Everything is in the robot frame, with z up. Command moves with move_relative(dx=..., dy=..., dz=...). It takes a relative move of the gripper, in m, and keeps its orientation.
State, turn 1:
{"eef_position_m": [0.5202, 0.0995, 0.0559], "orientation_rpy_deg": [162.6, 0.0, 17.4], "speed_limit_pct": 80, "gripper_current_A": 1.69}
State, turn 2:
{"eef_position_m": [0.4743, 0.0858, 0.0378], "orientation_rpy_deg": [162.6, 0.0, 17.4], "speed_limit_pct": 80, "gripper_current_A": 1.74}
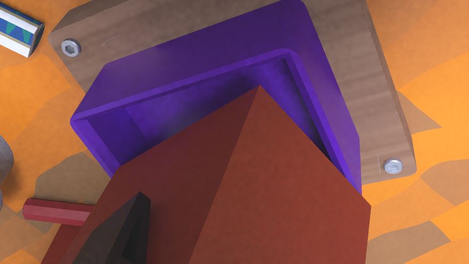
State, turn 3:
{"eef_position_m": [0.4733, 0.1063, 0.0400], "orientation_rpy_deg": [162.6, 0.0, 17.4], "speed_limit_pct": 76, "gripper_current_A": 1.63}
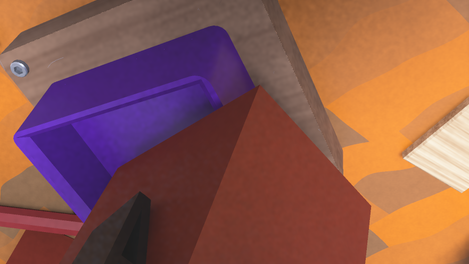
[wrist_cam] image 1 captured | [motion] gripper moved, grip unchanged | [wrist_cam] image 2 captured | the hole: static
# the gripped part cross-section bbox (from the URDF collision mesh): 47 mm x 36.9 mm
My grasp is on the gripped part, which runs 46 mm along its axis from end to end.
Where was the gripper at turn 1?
[0.5202, 0.0995, 0.0559]

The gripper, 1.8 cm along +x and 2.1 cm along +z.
move_relative(dx=0.0180, dy=0.0000, dz=0.0210)
